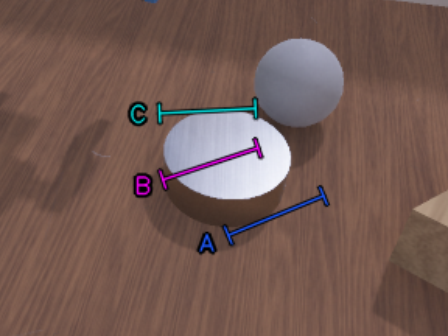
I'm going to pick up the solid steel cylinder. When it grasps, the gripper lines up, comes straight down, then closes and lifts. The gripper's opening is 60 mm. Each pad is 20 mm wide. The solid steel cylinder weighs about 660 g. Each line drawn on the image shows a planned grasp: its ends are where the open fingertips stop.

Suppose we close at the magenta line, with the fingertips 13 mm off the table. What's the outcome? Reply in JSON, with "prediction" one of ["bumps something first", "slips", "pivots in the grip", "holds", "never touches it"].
{"prediction": "bumps something first"}
